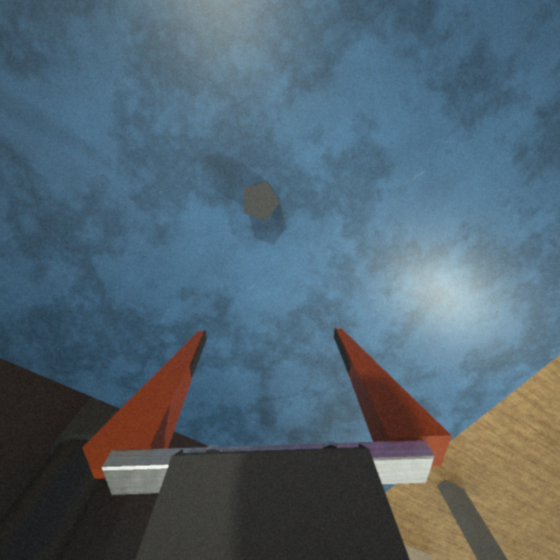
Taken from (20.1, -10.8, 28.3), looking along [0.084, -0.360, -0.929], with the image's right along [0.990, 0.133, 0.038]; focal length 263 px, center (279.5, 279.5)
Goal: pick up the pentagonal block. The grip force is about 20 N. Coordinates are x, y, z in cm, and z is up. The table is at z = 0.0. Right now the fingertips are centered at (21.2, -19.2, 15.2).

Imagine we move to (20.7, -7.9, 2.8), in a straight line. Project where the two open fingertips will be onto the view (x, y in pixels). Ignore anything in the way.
(237, 141) and (323, 142)

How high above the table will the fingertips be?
2.8 cm

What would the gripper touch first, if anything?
Nothing

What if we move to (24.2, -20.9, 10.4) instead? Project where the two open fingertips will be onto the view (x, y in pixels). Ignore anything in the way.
(259, 321) and (353, 320)

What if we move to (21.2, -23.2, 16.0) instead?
(201, 398) and (323, 395)

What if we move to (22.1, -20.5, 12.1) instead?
(229, 327) and (333, 325)

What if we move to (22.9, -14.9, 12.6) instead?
(246, 253) and (364, 252)

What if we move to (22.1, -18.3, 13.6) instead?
(227, 308) and (344, 307)

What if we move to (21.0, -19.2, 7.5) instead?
(224, 283) and (311, 282)

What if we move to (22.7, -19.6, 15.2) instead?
(232, 341) and (357, 339)

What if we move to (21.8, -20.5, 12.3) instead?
(223, 327) and (328, 325)
